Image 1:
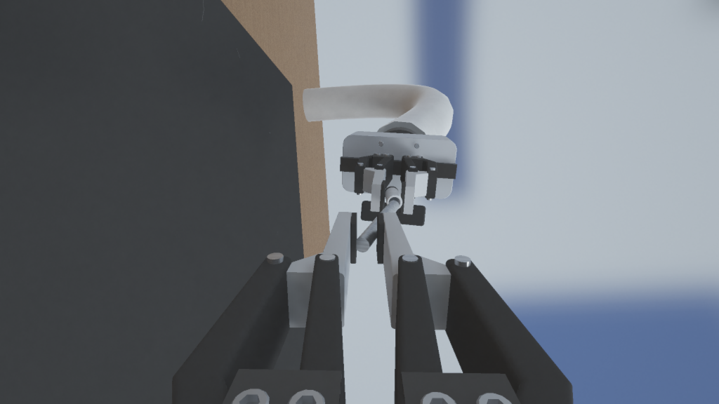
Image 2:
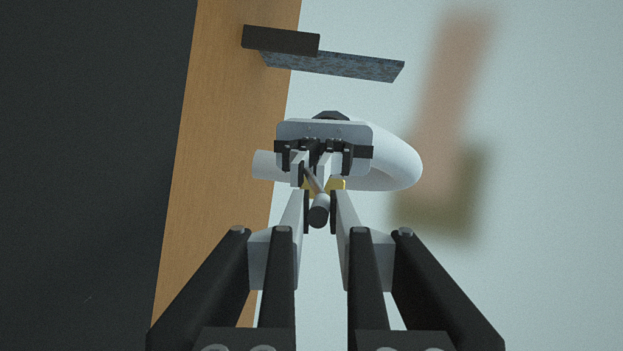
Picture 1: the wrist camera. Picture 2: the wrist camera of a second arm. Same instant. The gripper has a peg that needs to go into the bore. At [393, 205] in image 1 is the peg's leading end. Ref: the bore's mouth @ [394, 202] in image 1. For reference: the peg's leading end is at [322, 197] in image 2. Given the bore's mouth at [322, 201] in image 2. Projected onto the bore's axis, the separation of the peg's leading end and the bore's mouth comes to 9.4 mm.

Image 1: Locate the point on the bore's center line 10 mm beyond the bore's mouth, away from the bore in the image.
[395, 207]
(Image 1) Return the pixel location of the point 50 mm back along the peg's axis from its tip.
[372, 232]
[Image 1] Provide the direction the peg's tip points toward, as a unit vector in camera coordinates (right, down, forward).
[0.29, -0.24, 0.93]
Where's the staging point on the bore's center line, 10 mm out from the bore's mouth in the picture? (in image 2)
[324, 195]
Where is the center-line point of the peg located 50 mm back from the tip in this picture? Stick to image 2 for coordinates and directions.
[309, 175]
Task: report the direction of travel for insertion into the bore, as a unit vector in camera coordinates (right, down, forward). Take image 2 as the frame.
[-0.13, 0.26, -0.96]
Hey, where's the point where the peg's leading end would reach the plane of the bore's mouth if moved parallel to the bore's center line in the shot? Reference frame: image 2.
[320, 202]
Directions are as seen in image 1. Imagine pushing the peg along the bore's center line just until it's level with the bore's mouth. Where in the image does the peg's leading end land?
[392, 201]
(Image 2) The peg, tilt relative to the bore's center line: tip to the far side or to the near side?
near side
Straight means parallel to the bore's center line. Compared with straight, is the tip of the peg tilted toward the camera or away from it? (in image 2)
The tip is tilted 5° toward the camera.
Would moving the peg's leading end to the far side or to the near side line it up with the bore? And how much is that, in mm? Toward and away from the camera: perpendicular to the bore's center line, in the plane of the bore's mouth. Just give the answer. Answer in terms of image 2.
near side, 1 mm
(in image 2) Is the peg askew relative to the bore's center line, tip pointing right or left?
right
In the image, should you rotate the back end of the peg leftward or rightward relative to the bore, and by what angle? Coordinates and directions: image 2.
Rightward, 15°
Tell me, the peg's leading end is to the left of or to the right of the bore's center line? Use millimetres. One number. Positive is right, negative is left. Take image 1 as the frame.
-1
